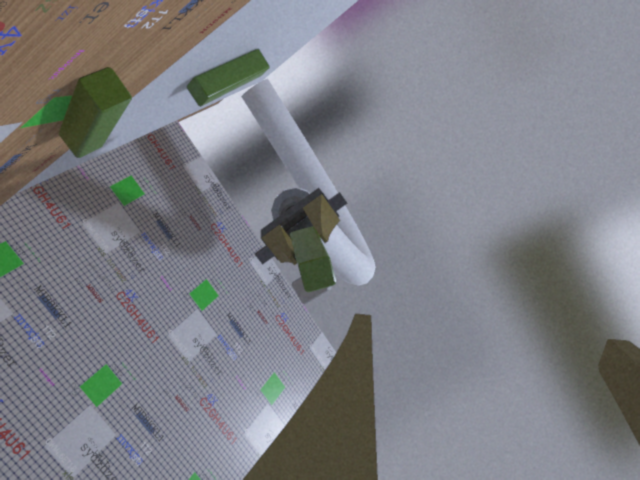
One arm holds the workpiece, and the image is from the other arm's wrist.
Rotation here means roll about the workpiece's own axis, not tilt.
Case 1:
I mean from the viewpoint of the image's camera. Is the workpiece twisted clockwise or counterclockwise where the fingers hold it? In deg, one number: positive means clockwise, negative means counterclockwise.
21
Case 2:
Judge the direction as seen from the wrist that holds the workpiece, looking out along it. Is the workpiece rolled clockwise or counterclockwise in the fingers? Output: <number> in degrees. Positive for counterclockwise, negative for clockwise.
21
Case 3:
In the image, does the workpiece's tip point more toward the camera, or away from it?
toward
